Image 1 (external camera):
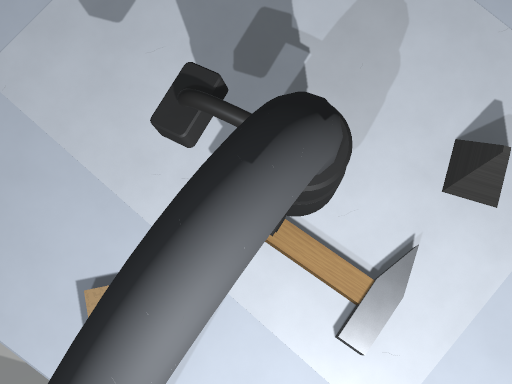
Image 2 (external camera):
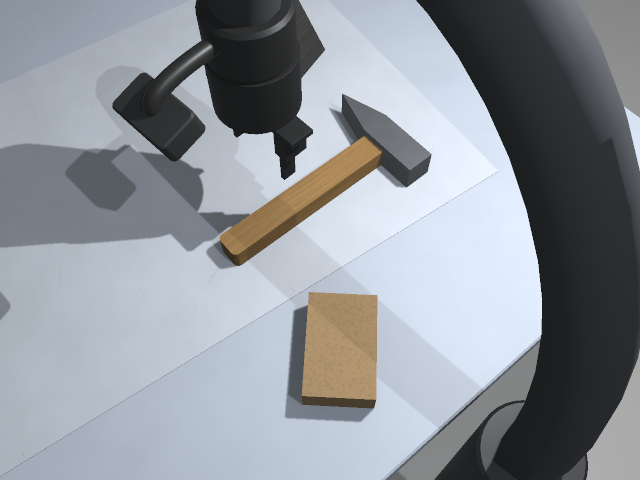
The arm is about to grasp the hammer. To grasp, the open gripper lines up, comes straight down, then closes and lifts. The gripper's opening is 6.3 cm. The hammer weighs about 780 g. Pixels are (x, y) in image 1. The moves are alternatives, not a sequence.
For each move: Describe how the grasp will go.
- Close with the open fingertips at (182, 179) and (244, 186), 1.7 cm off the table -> A finger hits the hammer on the way in.
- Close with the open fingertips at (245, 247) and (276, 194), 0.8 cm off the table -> It swings in the fingers, since they grip too far from its center of mass.
